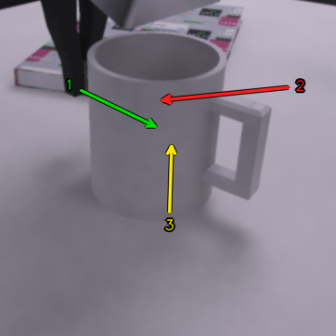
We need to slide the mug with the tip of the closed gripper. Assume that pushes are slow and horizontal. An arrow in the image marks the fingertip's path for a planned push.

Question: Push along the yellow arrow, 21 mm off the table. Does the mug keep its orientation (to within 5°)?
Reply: No.
